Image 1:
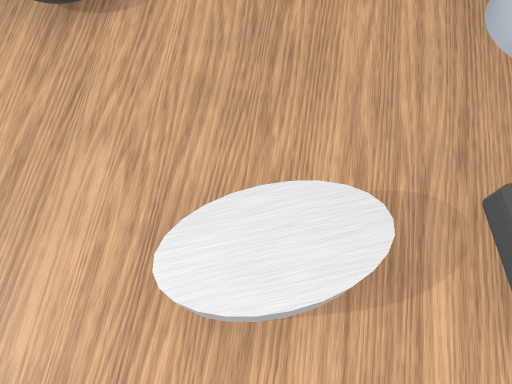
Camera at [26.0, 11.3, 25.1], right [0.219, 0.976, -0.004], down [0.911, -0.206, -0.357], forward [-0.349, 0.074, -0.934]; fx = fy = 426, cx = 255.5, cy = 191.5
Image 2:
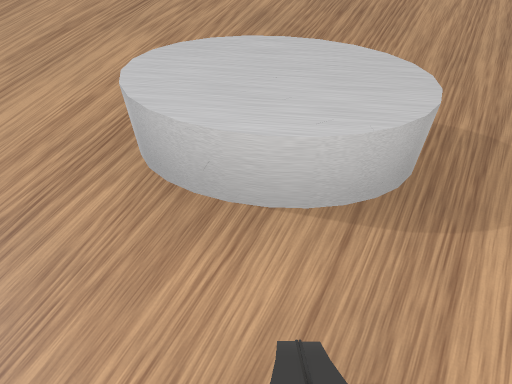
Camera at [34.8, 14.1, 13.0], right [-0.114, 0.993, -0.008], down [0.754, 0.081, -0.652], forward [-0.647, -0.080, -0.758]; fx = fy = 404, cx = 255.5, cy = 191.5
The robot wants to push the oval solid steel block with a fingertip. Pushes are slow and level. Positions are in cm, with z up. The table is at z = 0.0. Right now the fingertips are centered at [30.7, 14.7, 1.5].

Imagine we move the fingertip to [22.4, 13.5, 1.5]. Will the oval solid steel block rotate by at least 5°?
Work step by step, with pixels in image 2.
The push goes from [298, 350] to [276, 145].
In image 2, it goes mostly up.
The center of mass is at [275, 118]. Projected to the push's height, it's at [274, 126].
The push's line passes through the center of mass.
Pushing up, through the center of mass, slides it with almost no turn.
Answer: No

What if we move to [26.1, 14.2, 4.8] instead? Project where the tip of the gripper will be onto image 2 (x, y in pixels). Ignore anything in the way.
[295, 151]
